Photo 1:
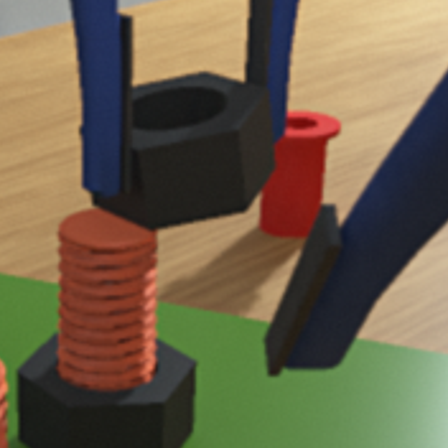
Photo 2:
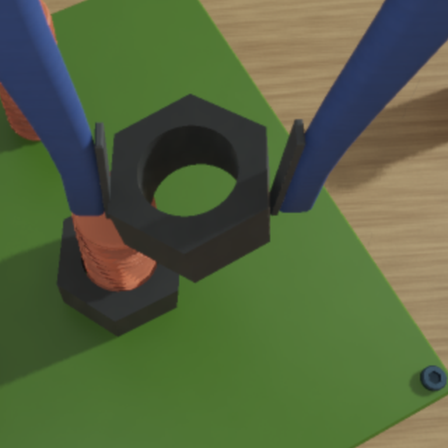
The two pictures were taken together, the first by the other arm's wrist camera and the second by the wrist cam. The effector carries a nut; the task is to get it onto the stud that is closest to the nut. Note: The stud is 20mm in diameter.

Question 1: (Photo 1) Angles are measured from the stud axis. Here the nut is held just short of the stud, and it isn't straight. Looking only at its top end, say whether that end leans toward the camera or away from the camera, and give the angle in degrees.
Toward the camera, 5°
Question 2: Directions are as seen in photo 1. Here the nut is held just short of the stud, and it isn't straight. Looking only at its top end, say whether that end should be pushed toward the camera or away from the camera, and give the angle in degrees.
Away from the camera, 5°
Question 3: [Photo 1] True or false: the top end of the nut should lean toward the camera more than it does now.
False
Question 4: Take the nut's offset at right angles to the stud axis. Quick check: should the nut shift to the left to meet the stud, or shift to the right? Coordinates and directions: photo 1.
It should shift to the left.
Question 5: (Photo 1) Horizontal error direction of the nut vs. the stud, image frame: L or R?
R
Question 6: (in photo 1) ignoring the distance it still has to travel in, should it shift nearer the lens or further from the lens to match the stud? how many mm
nearer the lens, 11.9 mm
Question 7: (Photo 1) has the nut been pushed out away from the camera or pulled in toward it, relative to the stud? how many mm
pushed out away from the camera, 11.9 mm
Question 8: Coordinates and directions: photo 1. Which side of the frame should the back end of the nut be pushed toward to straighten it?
Right
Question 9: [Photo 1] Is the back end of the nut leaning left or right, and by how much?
Left, 9°
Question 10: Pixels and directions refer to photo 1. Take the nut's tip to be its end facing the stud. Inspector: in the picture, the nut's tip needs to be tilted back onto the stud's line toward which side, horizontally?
Left
